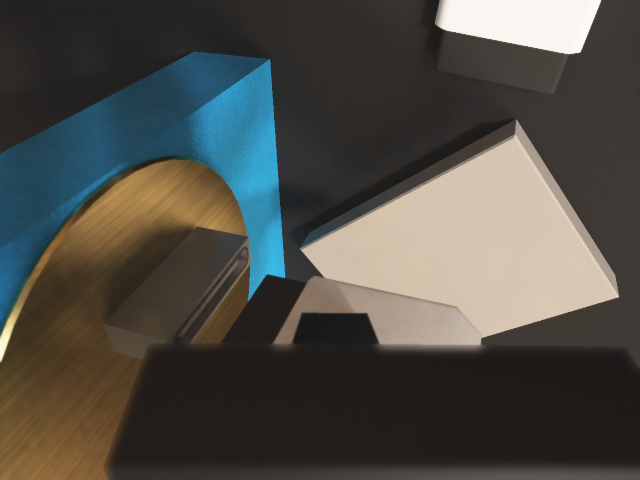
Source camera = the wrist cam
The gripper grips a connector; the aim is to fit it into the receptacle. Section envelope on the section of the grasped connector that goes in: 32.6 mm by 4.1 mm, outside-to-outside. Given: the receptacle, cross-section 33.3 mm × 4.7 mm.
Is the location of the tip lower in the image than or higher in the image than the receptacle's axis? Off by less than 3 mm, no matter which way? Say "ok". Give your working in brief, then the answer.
Tip at (237, 323), receptacle at (214, 296)
Gap along the axis ≈ 8.0 mm
Pushed straight in, it lands at (205, 315)
Its miss has a component of 21.2 px toward the bottom of the picture
Scale that way ≈ 4.5 px/mm
Offset = 21.2 / 4.5 = 4.7 mm
Answer: lower
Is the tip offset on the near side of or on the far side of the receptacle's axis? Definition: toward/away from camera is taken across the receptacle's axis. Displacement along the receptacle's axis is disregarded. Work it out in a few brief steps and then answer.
Tip at (237, 323), receptacle at (214, 296)
Gap along the axis ≈ 8.0 mm
Pushed straight in, it lands at (205, 315)
Its miss has a component of 3.3 px to the near side
Scale that way ≈ 1.98 px/mm
Offset = 3.3 / 1.98 = 1.7 mm
Answer: near side
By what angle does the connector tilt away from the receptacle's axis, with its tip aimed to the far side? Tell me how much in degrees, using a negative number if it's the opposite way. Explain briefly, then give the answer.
If it were straight, the connector would be seen about 67° from end-on
It's seen about 67° from end-on
Its tail end leans 67 - 67 = 0°
Answer: 0
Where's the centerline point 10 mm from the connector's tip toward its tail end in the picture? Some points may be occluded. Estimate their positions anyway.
(279, 334)
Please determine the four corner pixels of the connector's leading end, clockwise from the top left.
(267, 271), (268, 284), (201, 387), (198, 374)
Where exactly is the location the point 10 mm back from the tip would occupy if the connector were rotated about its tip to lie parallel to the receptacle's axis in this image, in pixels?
(279, 334)
